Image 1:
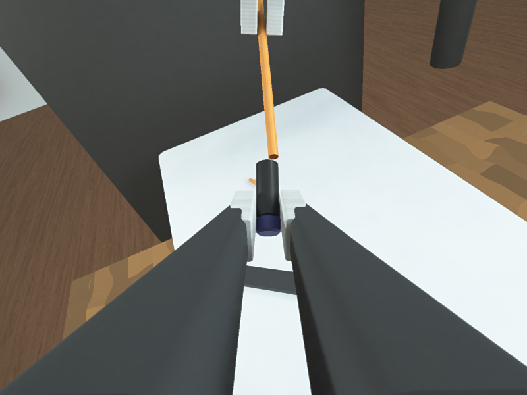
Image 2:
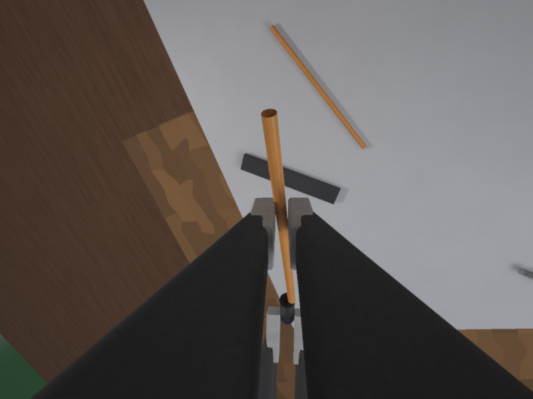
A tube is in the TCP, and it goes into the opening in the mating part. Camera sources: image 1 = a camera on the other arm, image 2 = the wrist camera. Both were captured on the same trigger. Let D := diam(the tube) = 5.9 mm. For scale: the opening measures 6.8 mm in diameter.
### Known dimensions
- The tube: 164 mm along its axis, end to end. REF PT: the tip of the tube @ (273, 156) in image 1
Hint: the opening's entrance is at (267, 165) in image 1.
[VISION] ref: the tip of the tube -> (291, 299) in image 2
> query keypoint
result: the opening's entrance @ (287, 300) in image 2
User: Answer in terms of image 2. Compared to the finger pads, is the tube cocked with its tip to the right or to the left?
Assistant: right

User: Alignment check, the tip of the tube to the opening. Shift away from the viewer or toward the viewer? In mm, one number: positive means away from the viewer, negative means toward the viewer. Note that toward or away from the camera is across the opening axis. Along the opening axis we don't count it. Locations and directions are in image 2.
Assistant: 2

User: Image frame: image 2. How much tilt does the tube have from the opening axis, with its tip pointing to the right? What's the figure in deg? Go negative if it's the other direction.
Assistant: 3

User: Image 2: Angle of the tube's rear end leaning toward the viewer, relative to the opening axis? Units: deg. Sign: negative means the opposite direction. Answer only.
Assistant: 0
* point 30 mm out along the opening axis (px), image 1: (266, 121)
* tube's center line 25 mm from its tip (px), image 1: (270, 120)
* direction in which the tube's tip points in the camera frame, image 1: [0.07, 0.92, -0.38]
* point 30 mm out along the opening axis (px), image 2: (286, 283)
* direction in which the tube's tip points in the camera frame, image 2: [0.11, 0.65, 0.75]
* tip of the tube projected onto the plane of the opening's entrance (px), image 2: (291, 302)
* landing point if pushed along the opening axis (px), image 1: (273, 163)

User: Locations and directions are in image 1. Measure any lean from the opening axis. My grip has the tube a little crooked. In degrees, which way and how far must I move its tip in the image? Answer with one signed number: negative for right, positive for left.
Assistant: 3°

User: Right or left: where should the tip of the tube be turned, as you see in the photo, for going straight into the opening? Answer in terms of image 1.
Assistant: left
